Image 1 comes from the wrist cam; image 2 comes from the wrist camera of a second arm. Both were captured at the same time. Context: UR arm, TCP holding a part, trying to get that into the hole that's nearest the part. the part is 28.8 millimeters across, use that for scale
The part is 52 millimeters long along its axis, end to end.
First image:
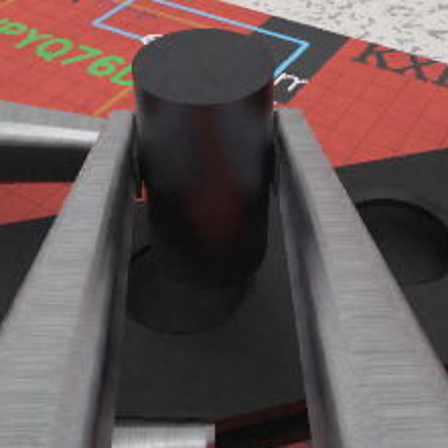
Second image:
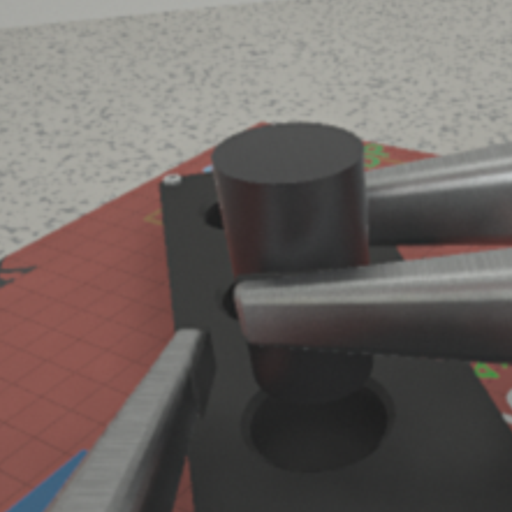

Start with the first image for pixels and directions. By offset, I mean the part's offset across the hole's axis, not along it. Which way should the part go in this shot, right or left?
It should go left.
